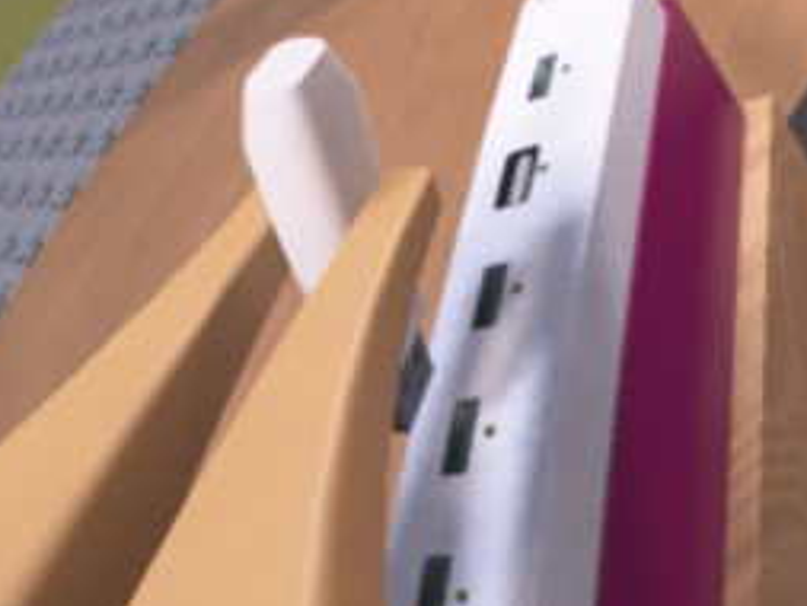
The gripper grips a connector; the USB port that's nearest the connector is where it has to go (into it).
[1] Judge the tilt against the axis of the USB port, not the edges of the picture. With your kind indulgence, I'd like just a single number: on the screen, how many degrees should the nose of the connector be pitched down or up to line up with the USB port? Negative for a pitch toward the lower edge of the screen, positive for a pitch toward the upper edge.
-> +20°

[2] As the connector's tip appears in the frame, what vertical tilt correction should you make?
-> Tip tilted up

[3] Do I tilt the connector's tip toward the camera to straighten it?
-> Yes.

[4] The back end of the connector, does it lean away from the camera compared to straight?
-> No

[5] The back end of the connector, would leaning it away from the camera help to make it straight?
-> Yes
